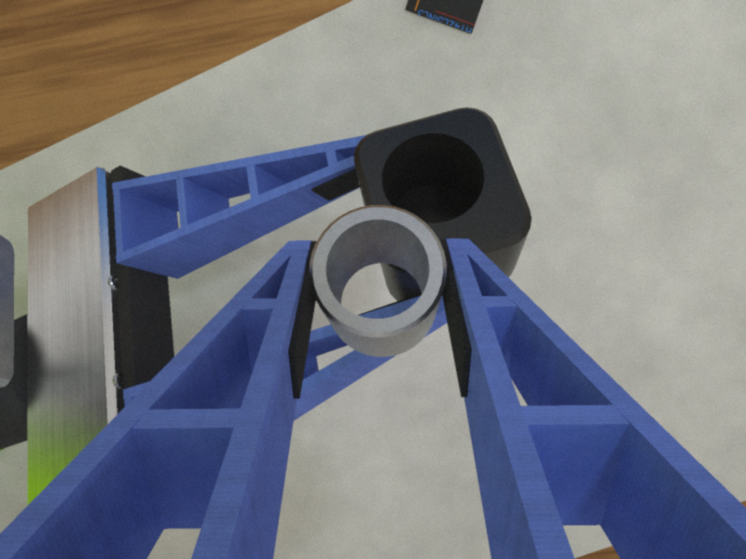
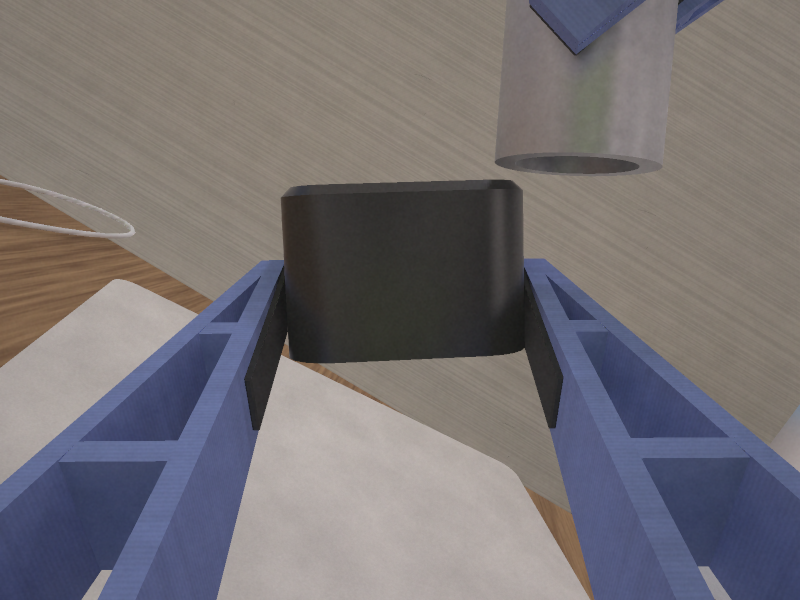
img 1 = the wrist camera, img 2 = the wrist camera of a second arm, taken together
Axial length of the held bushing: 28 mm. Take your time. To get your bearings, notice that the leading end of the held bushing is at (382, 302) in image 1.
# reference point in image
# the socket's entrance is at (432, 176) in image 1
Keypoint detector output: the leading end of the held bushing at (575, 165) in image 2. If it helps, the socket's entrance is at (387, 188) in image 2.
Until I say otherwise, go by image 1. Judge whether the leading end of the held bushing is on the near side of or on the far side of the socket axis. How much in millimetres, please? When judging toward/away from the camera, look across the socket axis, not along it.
Near side, 31.1 mm
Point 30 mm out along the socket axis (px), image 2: (381, 15)
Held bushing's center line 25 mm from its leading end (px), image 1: (378, 273)
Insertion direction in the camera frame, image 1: [0.09, 0.34, 0.94]
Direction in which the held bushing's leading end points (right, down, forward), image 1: [0.04, 0.25, 0.97]
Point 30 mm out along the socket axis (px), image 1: (433, 99)
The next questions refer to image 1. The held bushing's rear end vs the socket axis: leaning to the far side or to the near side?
Near side
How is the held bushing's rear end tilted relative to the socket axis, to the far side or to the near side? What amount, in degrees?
Near side, 5°
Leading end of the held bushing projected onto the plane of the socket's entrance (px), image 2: (575, 175)
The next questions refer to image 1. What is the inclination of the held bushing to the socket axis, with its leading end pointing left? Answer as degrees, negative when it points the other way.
2
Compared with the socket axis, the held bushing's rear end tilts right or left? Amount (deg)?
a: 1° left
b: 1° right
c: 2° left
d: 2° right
d
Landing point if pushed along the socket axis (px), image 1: (382, 304)
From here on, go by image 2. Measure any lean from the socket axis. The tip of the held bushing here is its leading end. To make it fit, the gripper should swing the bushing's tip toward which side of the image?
Right
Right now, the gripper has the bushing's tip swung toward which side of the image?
Left
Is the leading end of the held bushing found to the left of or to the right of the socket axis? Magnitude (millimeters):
Right, 30.9 mm
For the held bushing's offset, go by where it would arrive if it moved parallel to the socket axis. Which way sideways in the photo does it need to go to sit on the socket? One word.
left
